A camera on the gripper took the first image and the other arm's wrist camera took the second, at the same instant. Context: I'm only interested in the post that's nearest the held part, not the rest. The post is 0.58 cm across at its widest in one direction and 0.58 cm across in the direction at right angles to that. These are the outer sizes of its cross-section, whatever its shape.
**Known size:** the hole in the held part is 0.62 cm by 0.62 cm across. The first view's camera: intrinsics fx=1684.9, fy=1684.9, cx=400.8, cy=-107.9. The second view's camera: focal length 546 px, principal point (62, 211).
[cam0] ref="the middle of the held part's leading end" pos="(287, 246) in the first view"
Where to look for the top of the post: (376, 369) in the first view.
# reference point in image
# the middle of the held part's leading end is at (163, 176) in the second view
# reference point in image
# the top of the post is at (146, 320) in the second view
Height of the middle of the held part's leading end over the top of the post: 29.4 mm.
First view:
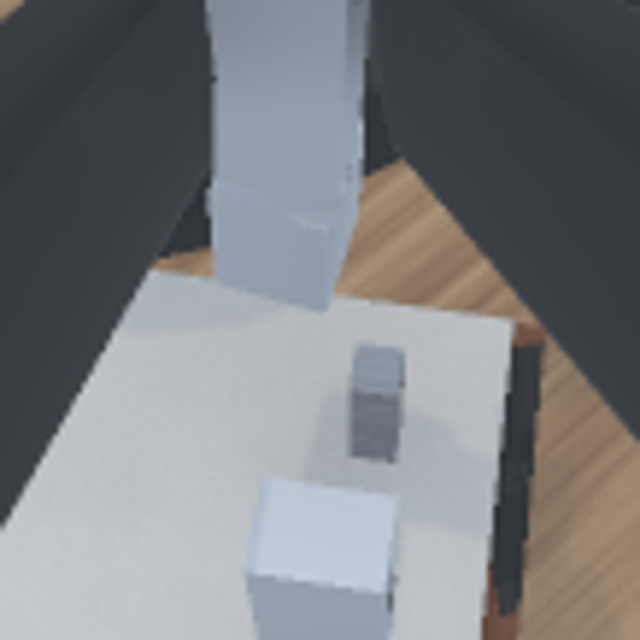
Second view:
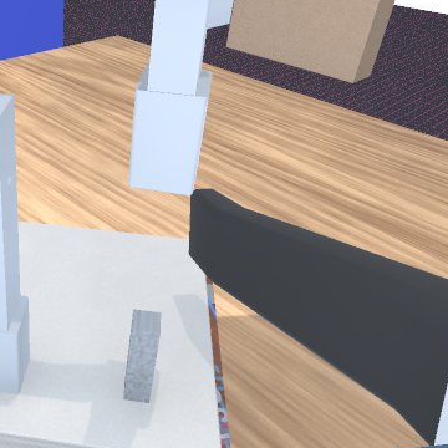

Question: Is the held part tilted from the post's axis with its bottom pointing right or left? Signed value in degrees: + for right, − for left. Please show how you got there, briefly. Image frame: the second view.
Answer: Bottom at (163, 176)
30 mm back along its center line: (182, 18)
If it were straight, that would be at (185, 16)
The difference has a component of 2.6 px left
At about 6.21 px/mm, that's 2.6 / 6.21 = 0.4 mm
Its back end leans asin(0.4 / 30) = 1° that way, so its bottom points right
So: 1
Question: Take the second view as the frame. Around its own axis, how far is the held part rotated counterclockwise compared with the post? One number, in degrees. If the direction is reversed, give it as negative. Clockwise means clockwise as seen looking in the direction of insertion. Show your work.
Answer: Across its bottom, its midline runs from (133, 171) to (195, 180)
Matched to the post, that would run from (132, 173) to (195, 178)
So it's rolled about 7° clockwise
So: -7
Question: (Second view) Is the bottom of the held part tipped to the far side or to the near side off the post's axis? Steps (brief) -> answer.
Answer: Bottom at (163, 176)
30 mm back along its center line: (182, 18)
If it were straight, that would be at (185, 16)
The difference has a component of 1.9 px to the near side
At about 1.45 px/mm, that's 1.9 / 1.45 = 1.3 mm
Its back end leans asin(1.3 / 30) = 2° that way, so its bottom points to the far side
So: Far side
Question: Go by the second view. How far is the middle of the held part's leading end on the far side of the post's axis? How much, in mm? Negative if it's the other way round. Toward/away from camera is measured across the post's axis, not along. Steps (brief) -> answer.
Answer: The second view: bottom at (163, 176), post at (146, 320)
The first view: bottom at (287, 246), post at (376, 369)
Let g be the gap along the axis, d the offset away from the second view's camera, and s the offset to the right in the second view
s ≈ -0.6 mm
In the second view it looks 27.8 mm out along the axis: 0.73 g + 0.69 d = 27.8
In the first view it looks -9.3 mm across the axis (right is positive): -0.98 d + 0.2 s = -9.3
Solving: g = 29.2 mm, d = 9.4 mm
So: 9.4
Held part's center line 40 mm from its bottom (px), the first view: (288, 45)
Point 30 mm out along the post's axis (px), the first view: (378, 256)
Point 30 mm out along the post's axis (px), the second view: (163, 198)
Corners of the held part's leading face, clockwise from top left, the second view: (138, 157), (197, 165), (192, 197), (127, 187)
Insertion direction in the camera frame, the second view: [-0.02, 0.84, 0.54]
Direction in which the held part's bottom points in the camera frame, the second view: [0.01, 0.82, 0.57]
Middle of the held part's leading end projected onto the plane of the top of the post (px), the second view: (148, 291)
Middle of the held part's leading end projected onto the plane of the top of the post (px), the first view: (297, 358)
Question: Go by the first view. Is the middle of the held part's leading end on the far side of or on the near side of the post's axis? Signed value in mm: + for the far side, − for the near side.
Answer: 1.9
